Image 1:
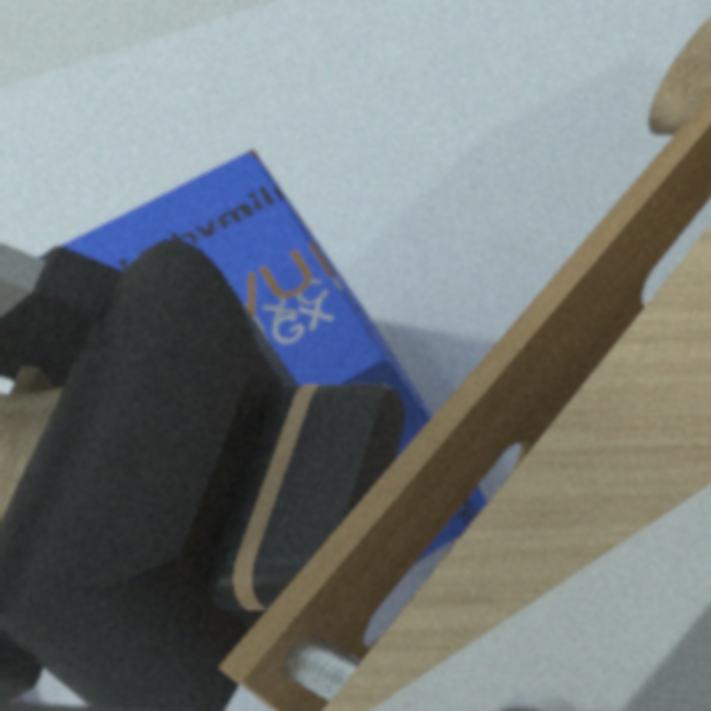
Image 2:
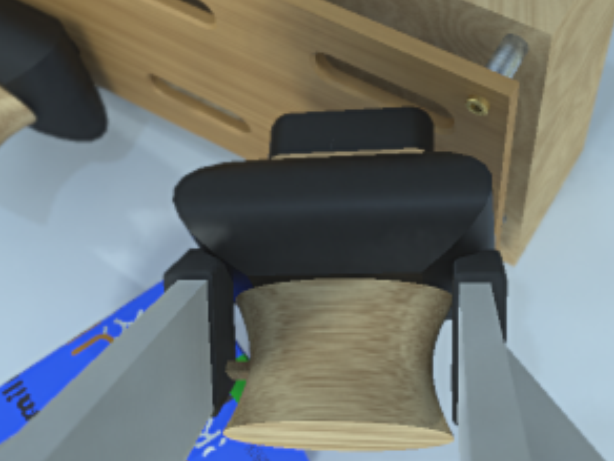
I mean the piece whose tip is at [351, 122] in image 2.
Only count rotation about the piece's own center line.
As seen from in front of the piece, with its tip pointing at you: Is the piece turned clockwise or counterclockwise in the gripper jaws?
clockwise
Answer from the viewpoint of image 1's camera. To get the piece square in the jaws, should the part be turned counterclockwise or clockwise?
counterclockwise
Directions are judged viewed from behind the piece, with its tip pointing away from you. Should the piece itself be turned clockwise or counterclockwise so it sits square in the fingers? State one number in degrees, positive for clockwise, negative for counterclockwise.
4
